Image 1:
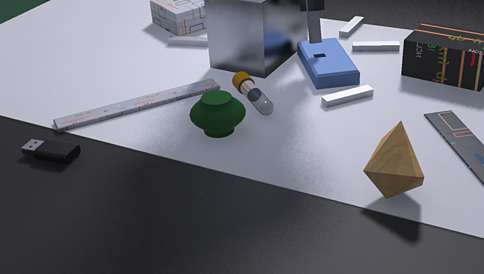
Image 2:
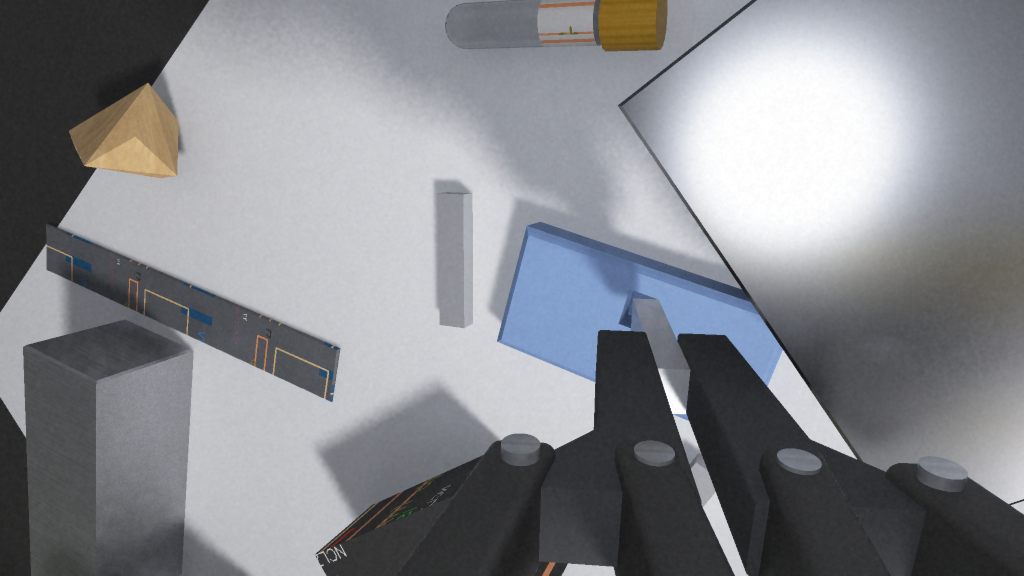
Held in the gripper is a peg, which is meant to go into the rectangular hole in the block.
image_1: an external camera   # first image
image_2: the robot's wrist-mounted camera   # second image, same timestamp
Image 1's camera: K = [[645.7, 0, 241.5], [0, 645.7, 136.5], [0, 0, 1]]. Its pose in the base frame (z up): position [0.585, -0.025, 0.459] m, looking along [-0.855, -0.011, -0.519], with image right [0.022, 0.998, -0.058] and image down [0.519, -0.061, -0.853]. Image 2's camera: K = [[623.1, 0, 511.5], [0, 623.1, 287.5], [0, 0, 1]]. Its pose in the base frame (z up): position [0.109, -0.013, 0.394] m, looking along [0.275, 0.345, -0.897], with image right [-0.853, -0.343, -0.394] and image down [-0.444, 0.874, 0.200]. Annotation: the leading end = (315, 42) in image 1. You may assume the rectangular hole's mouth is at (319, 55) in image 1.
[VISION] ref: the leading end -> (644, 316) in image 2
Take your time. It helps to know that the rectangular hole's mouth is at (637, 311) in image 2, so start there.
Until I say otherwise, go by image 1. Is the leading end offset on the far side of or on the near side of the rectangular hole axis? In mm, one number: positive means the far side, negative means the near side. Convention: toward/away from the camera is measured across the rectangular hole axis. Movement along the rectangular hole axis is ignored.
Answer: +2.4
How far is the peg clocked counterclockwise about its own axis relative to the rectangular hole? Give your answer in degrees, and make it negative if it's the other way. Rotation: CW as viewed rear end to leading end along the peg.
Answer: +13
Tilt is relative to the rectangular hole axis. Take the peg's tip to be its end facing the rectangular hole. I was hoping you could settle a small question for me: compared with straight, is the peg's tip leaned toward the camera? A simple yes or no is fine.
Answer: Yes
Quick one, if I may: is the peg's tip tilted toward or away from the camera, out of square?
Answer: Toward
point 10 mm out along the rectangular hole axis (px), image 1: (319, 43)
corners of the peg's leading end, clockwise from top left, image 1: (309, 43), (318, 42), (321, 42), (312, 43)
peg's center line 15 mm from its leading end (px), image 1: (313, 23)
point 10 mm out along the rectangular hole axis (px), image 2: (627, 321)
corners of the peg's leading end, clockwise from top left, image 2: (633, 298), (658, 299), (655, 333), (630, 332)
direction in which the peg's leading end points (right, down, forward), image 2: [0.09, -0.29, 0.95]
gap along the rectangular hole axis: 9.7 mm
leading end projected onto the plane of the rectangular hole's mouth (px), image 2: (652, 306)
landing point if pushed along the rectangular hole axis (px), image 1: (315, 54)
